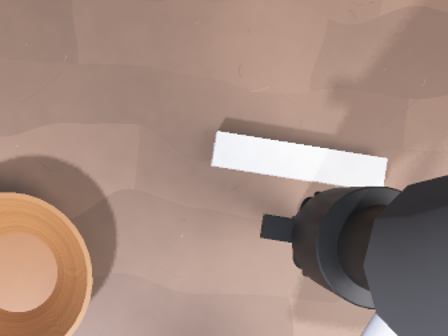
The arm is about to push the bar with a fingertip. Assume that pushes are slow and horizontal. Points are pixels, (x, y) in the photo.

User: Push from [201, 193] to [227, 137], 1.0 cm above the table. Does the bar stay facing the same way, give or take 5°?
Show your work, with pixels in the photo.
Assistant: In the photo, it goes mostly up.
The center of mass is at [297, 162].
The push's line passes left of the center of mass.
Pushing up, left of the center of mass, turns it clockwise.
Answer: No.
